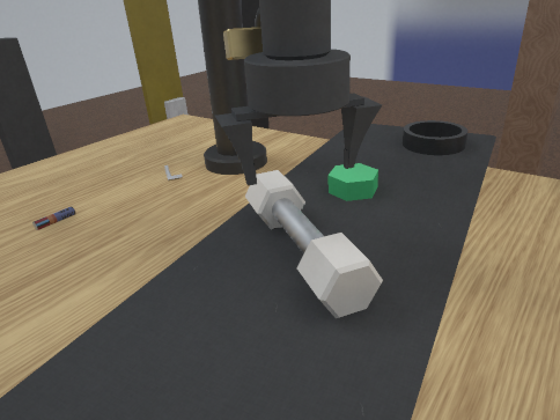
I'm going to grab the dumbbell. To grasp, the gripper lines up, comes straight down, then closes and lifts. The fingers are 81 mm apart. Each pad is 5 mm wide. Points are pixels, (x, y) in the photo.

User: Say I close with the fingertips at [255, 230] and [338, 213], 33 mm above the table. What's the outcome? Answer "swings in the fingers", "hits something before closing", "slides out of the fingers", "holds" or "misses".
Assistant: slides out of the fingers
